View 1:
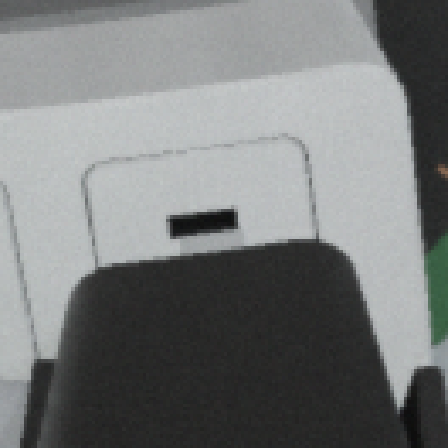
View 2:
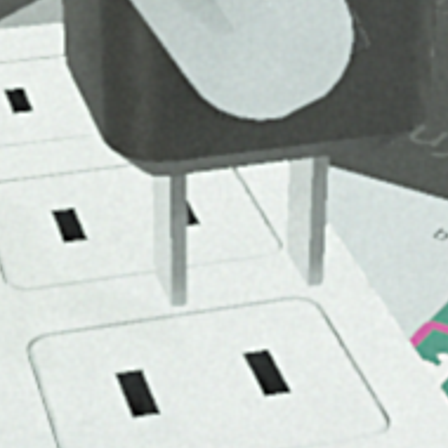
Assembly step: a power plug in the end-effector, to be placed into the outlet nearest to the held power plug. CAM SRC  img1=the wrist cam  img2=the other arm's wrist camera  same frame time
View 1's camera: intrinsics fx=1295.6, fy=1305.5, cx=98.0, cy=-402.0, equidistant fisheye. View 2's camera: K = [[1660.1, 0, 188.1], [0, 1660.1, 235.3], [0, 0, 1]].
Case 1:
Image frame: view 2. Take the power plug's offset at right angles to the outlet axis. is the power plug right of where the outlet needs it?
yes

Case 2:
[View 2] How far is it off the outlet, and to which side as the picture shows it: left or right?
3 mm to the right

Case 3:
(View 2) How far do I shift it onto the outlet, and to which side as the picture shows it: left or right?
3 mm to the left
